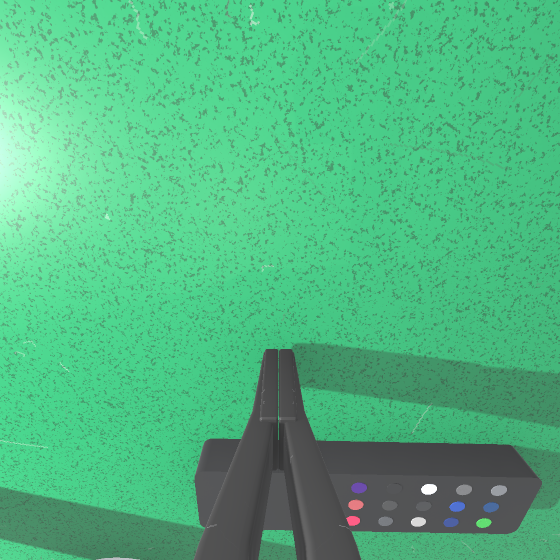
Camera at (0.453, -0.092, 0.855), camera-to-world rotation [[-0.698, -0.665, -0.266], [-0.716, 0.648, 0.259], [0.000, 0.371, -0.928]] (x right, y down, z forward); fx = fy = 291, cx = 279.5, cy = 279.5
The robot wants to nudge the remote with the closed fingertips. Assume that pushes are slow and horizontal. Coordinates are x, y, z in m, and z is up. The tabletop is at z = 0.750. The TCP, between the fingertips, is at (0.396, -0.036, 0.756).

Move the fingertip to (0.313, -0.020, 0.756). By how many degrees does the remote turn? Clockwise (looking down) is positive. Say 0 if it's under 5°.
0

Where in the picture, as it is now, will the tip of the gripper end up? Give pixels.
(370, 484)
